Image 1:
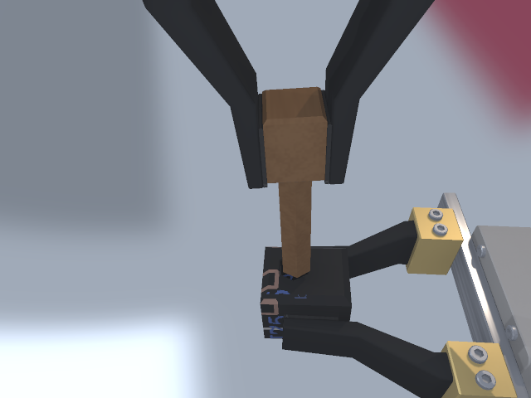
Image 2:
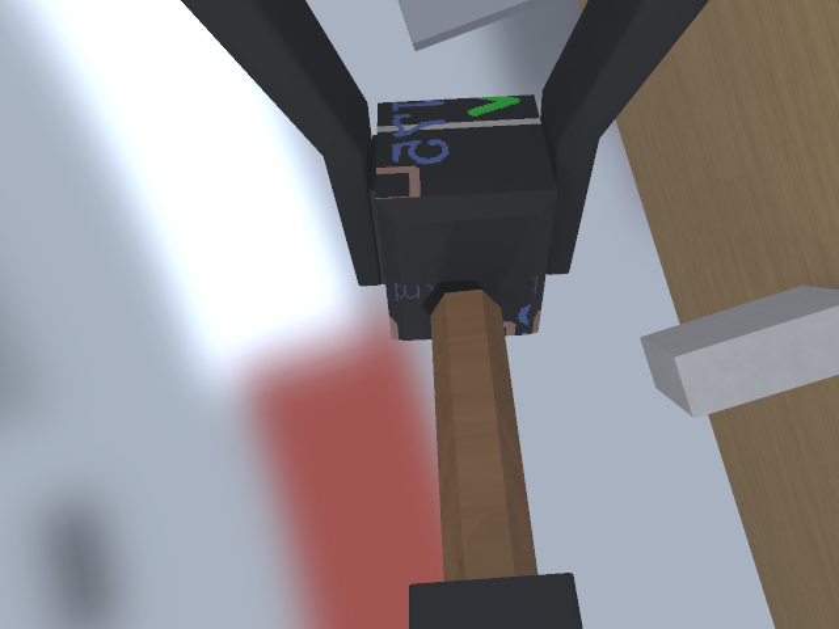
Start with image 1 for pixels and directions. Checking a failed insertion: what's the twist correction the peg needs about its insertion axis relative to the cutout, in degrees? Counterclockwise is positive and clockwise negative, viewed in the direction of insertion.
-5°
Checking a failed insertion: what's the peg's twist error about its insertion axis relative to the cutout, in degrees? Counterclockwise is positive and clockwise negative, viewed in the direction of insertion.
5°
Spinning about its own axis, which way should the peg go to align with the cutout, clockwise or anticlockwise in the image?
It should go clockwise.
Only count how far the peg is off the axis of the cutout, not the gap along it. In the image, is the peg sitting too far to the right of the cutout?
Yes
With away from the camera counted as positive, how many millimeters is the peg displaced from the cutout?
-1.1 mm
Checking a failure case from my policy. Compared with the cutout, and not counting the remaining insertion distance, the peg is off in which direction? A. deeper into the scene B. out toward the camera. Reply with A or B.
B
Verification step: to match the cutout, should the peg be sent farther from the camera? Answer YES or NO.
YES
